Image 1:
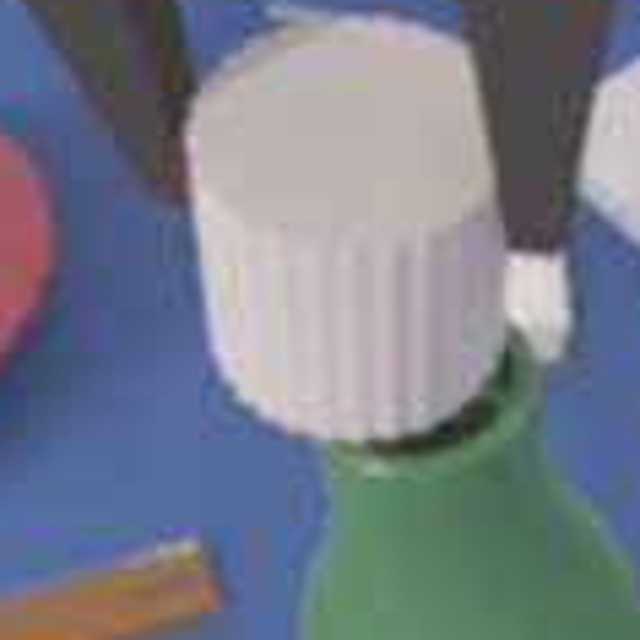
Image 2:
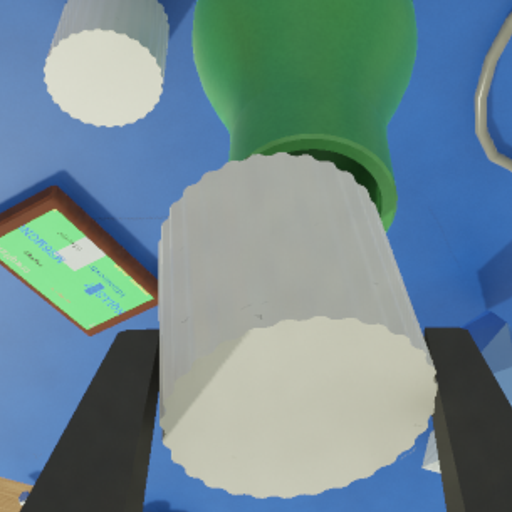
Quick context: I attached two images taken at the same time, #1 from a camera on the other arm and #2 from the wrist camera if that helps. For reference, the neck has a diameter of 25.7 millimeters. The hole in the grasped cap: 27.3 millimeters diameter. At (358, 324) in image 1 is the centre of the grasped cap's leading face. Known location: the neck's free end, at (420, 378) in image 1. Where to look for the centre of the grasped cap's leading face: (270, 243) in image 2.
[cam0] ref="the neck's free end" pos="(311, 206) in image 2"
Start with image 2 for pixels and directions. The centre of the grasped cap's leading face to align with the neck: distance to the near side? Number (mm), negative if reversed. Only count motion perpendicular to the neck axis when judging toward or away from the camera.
0.1
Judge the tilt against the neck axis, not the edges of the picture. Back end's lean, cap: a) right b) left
a
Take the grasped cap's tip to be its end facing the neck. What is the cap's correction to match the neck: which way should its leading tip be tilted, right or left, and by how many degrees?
Right, 7.8 degrees
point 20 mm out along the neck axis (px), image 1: (395, 251)
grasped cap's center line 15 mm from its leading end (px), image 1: (355, 227)
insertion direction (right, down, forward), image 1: [0.11, 0.62, 0.78]
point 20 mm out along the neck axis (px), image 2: (315, 306)
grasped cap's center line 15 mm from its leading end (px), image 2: (285, 322)
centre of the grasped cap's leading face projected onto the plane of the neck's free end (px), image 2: (271, 207)
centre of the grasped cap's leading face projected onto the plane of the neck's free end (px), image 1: (369, 371)
